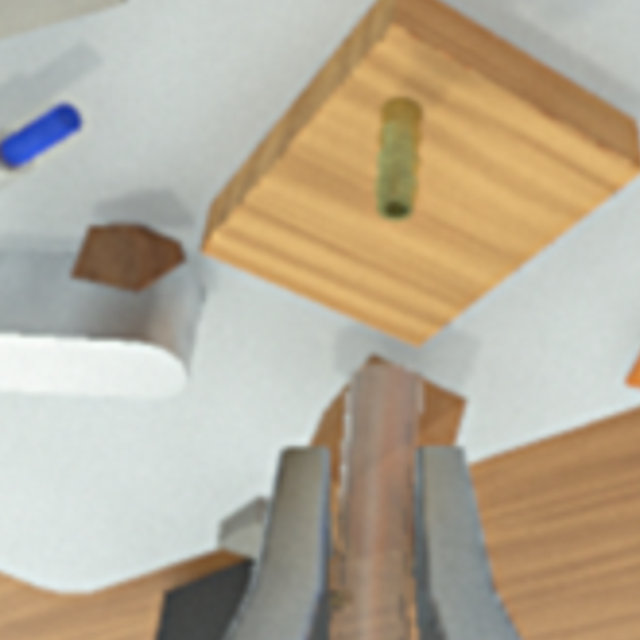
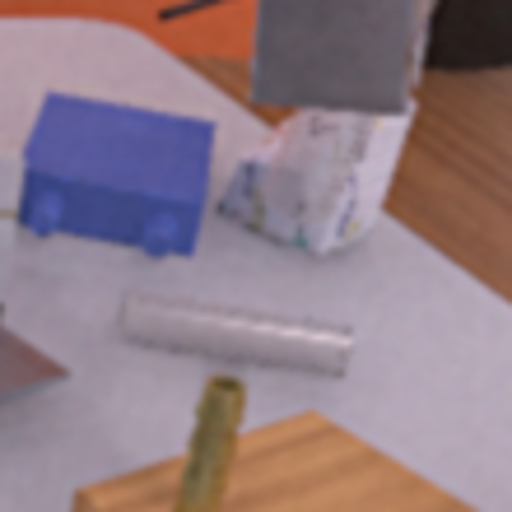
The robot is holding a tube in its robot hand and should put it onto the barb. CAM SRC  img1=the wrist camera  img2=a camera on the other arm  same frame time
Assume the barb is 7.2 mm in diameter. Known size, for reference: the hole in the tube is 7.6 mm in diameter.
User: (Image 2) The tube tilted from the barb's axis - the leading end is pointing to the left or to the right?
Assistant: left
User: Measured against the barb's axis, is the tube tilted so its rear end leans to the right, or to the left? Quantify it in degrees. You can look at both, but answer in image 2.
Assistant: 11.3° right
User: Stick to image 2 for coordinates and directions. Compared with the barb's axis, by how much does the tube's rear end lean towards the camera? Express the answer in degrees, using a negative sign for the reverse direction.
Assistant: 0.9
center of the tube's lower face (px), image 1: (385, 375)
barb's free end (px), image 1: (395, 209)
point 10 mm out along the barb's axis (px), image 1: (391, 260)
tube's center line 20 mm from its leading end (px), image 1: (376, 524)
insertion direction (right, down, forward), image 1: [0.05, -0.76, 0.65]
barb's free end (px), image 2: (226, 384)
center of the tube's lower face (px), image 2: (293, 204)
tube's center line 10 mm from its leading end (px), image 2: (325, 136)
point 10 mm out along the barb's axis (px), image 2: (241, 320)
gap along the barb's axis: 0.0276 m
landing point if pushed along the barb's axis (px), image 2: (248, 389)
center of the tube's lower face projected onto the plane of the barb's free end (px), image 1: (395, 223)
